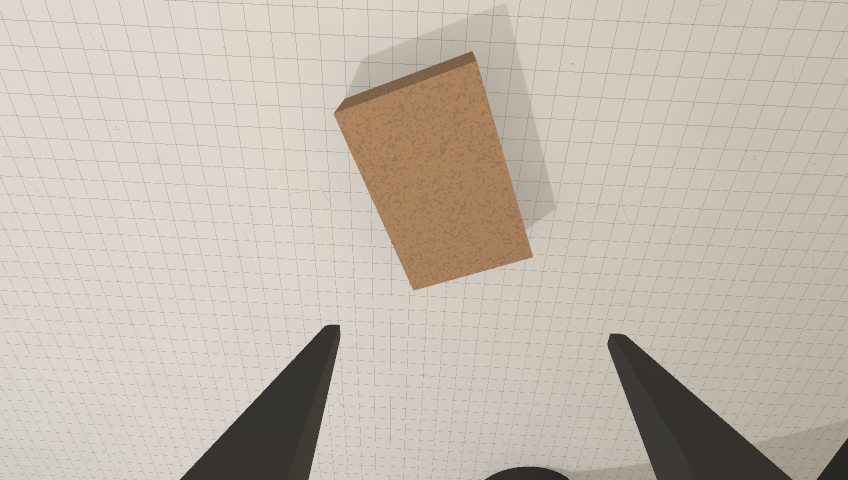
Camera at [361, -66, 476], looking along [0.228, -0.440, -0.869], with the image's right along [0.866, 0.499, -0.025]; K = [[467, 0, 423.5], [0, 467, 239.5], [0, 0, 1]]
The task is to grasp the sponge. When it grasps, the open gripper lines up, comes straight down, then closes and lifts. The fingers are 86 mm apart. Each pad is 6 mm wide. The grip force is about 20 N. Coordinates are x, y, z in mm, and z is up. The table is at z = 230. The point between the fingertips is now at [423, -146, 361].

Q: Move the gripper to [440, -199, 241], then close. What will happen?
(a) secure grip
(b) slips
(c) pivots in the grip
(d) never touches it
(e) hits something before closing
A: b
